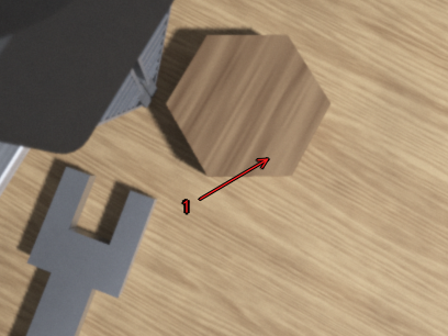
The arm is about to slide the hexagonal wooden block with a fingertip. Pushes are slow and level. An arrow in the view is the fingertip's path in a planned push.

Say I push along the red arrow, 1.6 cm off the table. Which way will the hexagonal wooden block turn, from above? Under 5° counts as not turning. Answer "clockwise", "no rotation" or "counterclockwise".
counterclockwise
